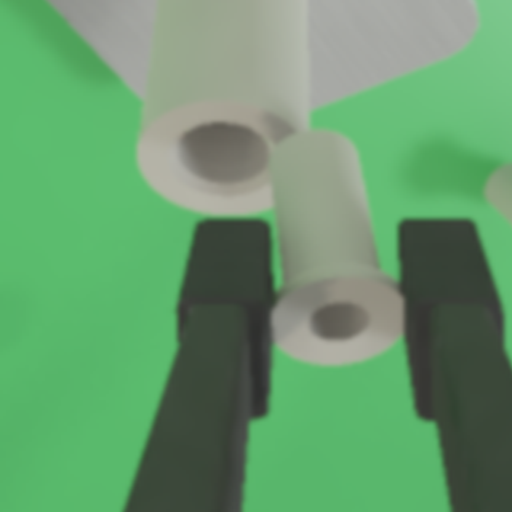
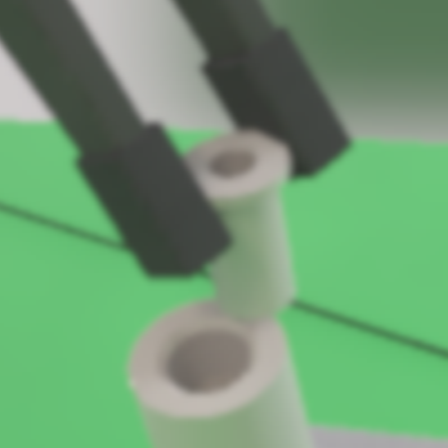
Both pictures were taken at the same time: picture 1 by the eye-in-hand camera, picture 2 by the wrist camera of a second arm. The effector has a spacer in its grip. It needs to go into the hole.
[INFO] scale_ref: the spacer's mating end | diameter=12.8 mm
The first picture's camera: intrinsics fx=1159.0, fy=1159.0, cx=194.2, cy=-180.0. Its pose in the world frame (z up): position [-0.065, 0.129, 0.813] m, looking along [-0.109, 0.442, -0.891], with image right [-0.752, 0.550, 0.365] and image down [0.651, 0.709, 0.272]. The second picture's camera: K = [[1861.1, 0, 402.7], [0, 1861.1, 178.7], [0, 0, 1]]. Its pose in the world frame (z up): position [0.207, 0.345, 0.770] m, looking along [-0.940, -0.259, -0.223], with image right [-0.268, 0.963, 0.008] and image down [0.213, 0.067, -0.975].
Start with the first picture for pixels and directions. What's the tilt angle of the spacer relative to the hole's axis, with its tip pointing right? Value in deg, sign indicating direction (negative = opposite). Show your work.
Tip at x=313, y=161
20 mm back along its center line: x=332, y=281
If it were straight, that would be at x=316, y=286
The difference has a component of 16.2 px right
At about 7.85 px/mm, that's 16.2 / 7.85 = 2.1 mm
Its tail end leans asin(2.1 / 20) = 6° that way, so its tip points left
Answer: -6
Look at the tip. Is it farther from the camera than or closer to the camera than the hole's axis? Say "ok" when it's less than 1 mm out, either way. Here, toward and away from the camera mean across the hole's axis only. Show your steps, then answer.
The first picture: tip at x=313, y=161, hole at x=223, y=160
The second picture: tip at x=255, y=293, hole at x=207, y=355
Let g be the gap along the axis, d the offset away from the first picture's camera, and s the offset to the right in the first picture
s ≈ 12.9 mm
In the first picture it looks -0.6 mm out along the axis: 0.77 g + 0.63 d - 0.03 s = -0.6
In the second picture it looks 7.2 mm out along the axis: 0.7 g - 0.63 d + 0.33 s = 7.2
Solving: g = 1.9 mm, d = -2.6 mm
Answer: closer
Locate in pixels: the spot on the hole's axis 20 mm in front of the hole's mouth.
x=216, y=282
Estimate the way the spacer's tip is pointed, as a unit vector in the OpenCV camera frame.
[-0.04, -0.52, 0.85]
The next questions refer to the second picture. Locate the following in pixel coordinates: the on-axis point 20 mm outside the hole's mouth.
x=180, y=266
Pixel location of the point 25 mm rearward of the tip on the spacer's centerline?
x=233, y=167
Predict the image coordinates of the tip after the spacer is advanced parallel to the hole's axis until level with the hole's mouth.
x=257, y=301
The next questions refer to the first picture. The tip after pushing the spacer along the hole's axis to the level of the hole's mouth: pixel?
x=312, y=151
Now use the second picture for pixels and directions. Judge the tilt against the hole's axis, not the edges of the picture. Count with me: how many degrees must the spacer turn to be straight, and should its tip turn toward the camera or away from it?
6 degrees, away from the camera.
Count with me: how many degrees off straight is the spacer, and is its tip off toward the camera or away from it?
6 degrees, toward the camera.
